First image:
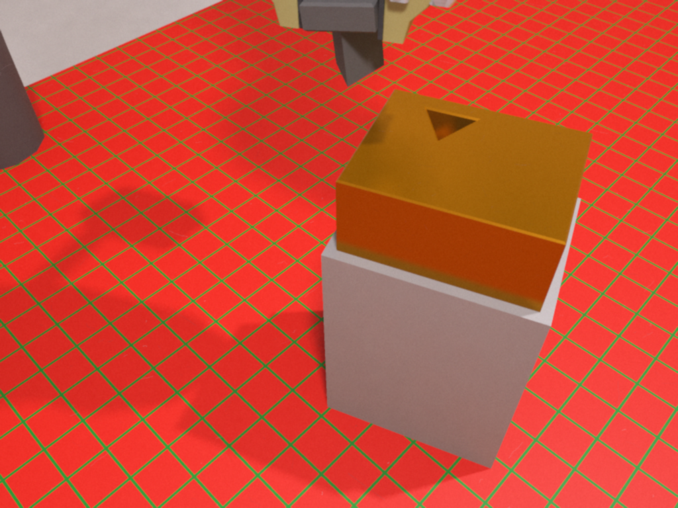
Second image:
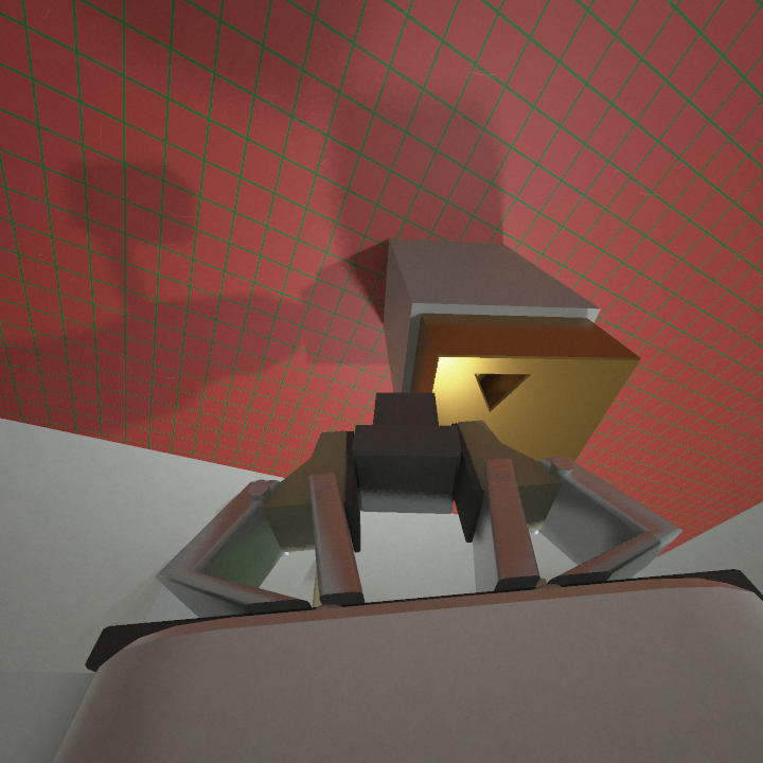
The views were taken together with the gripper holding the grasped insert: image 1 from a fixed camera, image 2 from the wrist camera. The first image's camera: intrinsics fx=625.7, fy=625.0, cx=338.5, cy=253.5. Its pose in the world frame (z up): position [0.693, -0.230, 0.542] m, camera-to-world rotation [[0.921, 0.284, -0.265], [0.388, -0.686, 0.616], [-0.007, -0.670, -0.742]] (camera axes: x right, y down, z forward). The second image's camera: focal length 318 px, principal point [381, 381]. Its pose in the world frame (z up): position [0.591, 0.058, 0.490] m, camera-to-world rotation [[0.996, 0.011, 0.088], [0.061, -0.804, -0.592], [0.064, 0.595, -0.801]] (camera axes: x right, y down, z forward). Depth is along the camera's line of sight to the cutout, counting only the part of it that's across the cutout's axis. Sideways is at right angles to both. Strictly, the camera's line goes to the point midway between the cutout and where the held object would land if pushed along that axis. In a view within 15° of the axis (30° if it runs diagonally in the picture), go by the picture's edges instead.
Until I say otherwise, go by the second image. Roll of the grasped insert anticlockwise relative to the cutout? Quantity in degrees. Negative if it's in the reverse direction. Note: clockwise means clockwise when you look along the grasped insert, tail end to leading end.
6
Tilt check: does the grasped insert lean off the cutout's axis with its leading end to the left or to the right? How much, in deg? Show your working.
Leading end at [405, 405]
30 mm back along its center line: [405, 472]
If it were straight, that would be at [418, 472]
The difference has a component of 10.9 px to the left
At about 3.35 px/mm, that's 10.9 / 3.35 = 3.3 mm
Its tail end leans asin(3.3 / 30) = 6° that way, so its leading end points to the right
Answer: Right, 6°
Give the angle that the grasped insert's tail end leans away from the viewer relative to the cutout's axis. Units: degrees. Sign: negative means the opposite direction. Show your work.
Leading end at [405, 405]
30 mm back along its center line: [405, 472]
If it were straight, that would be at [418, 472]
The difference has a component of 3.3 px toward the viewer
At about 2.24 px/mm, that's 3.3 / 2.24 = 1.5 mm
Its tail end leans asin(1.5 / 30) = 3° that way, so its leading end points away from the viewer
Answer: -3
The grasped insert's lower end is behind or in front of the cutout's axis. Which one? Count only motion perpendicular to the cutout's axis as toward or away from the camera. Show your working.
The second image: leading end at [405, 405], cutout at [498, 387]
The first image: leading end at [355, 71], cutout at [447, 121]
Let g be the gap along the axis, d the offset away from the second image's camera, and s the offset to the right in the second image
s ≈ -35.6 mm
In the second image it looks -9.6 mm out along the axis: 0.7 g + 0.71 d + 0.13 s = -9.6
In the first image it looks 15.8 mm out along the axis: 0.81 g - 0.56 d + 0.16 s = 15.8
Solving: g = 12.9 mm, d = -19.7 mm
Answer: In front
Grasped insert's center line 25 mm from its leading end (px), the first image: [349, 12]
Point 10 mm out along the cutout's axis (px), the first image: [450, 100]
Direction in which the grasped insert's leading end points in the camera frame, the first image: [0.12, 0.69, 0.71]
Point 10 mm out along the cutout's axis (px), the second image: [507, 403]
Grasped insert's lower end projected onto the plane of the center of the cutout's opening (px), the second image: [401, 384]
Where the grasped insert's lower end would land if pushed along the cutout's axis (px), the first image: [355, 98]
